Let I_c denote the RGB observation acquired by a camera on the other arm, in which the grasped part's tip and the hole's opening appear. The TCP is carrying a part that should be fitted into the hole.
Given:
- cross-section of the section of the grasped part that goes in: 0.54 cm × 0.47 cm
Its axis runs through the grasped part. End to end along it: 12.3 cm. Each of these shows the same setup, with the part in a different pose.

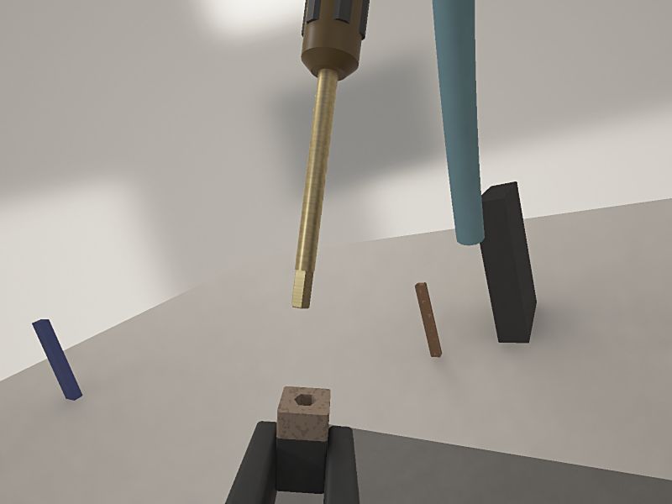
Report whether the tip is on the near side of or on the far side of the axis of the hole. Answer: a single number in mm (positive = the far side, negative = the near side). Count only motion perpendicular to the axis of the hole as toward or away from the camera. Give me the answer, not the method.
+4.8
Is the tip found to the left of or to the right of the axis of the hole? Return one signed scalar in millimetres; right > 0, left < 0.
-2.4
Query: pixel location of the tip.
(300, 307)

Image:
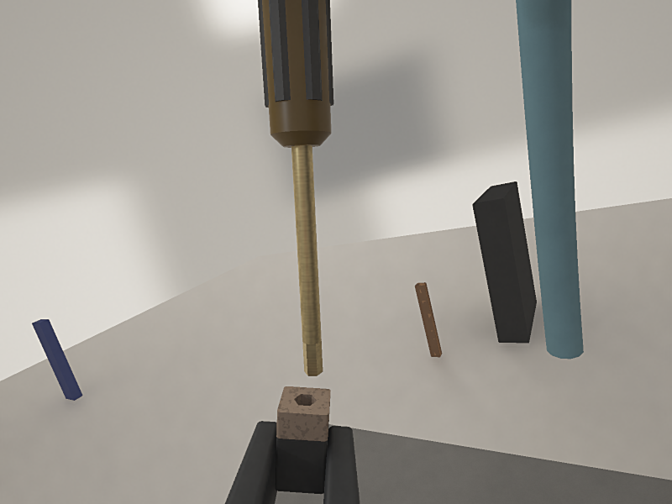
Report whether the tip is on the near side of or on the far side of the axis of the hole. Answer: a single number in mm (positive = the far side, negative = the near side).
+8.2
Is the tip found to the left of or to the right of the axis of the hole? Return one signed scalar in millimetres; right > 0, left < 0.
+2.0
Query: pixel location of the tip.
(313, 372)

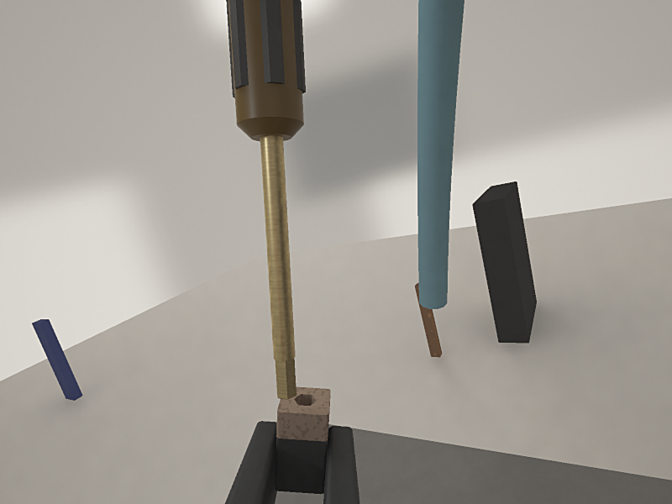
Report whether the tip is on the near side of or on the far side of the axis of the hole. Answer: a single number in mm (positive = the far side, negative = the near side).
-5.9
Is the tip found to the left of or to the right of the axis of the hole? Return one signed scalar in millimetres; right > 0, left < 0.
-4.9
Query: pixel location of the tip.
(286, 395)

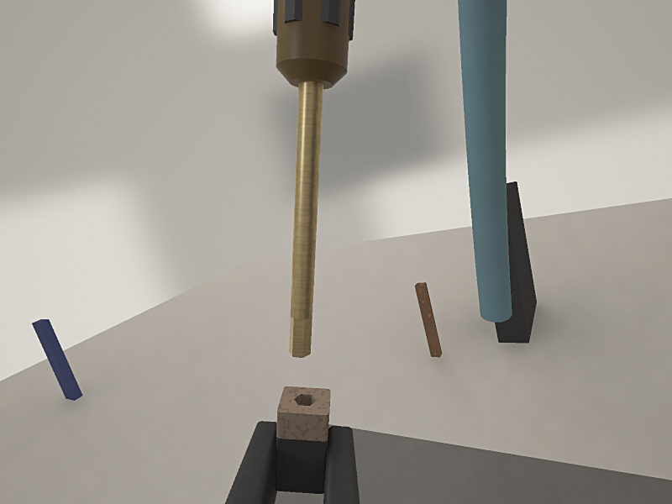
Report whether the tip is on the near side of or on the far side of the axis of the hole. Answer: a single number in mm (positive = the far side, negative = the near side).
-5.4
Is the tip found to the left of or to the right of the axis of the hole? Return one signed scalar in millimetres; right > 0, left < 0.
-1.9
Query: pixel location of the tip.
(299, 354)

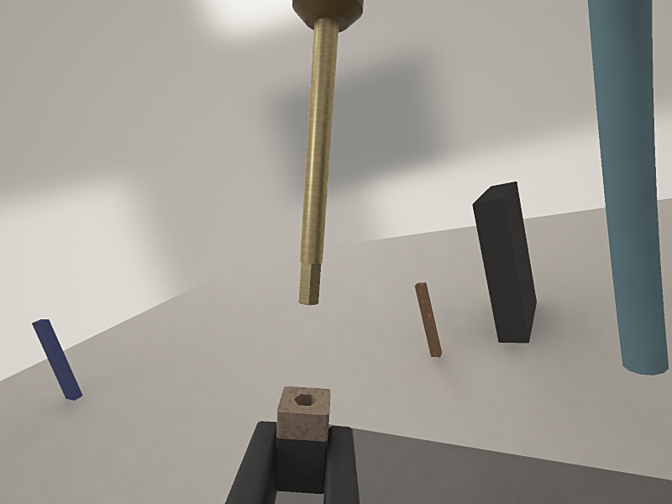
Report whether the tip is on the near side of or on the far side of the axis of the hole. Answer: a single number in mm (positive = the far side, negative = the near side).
-5.8
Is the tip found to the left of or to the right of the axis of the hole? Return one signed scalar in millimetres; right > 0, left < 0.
-0.2
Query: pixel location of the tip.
(308, 302)

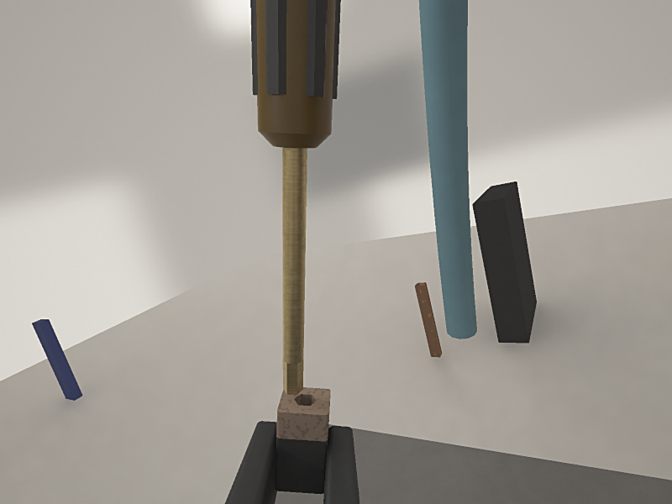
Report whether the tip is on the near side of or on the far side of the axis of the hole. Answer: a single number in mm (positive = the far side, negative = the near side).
+0.5
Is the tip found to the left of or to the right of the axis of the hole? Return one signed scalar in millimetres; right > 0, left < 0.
-3.4
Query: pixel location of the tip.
(293, 389)

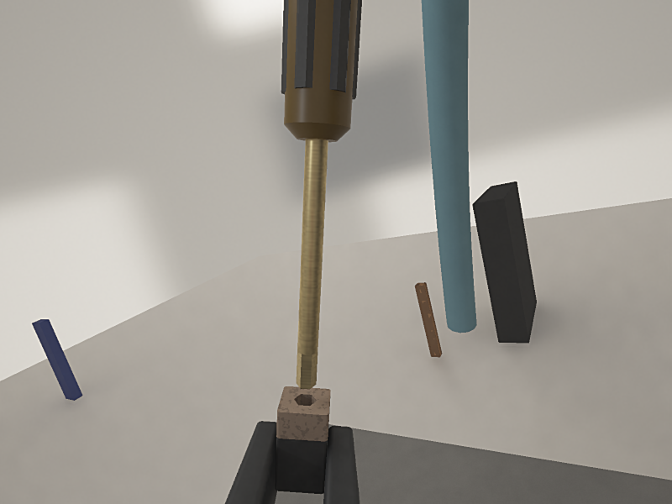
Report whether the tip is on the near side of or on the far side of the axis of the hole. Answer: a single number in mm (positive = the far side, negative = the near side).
+0.1
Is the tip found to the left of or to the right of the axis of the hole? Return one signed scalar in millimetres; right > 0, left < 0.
+0.1
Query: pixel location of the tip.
(306, 384)

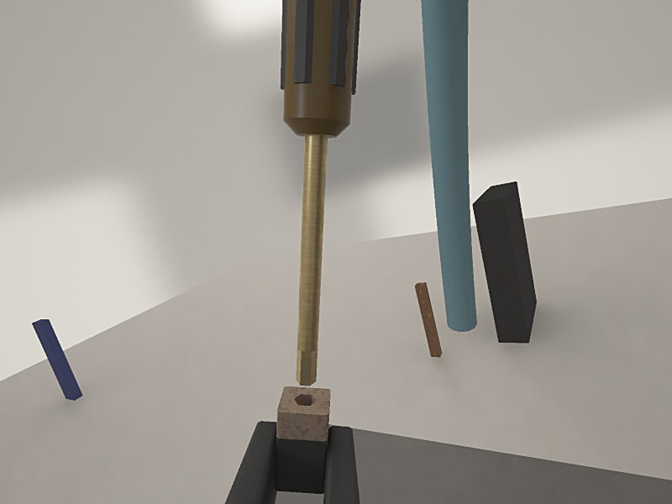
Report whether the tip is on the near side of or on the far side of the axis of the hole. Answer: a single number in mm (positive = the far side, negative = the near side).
0.0
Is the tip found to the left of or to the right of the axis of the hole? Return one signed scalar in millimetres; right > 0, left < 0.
0.0
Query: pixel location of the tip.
(306, 381)
